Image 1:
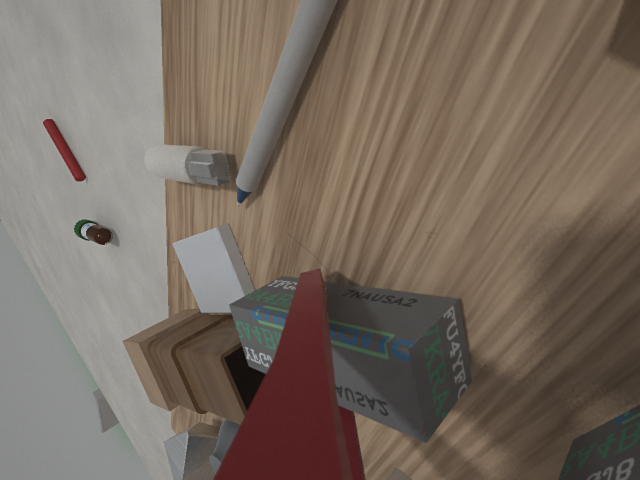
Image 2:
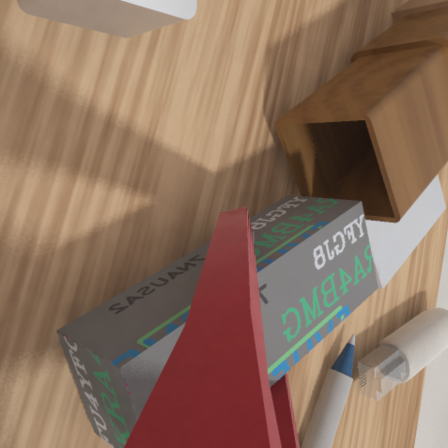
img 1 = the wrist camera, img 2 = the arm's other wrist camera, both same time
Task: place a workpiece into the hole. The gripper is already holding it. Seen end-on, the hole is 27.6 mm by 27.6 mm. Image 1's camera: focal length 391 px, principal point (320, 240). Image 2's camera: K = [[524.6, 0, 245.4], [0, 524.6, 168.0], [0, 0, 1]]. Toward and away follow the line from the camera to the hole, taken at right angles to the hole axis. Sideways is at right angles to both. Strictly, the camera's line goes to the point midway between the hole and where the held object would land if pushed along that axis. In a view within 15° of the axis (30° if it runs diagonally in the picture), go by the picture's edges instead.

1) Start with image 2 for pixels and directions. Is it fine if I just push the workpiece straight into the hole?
Not yet. Swing the workpiece's back end 8.4° to the right and 6.5° away from the viewer, pivoting on its tip. Shift the workpiece 12.4 mm to the left and 15.5 mm toward the viewer. Then slide it straight in.
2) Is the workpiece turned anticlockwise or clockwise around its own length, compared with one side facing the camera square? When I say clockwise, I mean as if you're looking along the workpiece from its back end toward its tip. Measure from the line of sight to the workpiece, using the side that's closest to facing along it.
clockwise
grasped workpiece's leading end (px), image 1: (265, 319)
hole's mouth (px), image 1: (268, 370)
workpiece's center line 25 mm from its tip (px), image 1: (310, 331)
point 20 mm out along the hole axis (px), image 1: (299, 376)
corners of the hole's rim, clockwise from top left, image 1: (223, 357), (281, 321), (306, 381), (253, 425)
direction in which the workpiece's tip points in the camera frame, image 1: [-0.70, -0.01, 0.72]
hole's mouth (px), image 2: (334, 169)
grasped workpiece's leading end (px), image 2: (332, 239)
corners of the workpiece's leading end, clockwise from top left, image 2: (288, 195), (362, 200), (378, 287), (306, 272)
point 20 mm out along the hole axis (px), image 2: (290, 212)
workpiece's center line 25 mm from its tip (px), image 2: (272, 282)
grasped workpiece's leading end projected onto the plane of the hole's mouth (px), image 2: (342, 228)
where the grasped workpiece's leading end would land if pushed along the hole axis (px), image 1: (258, 319)
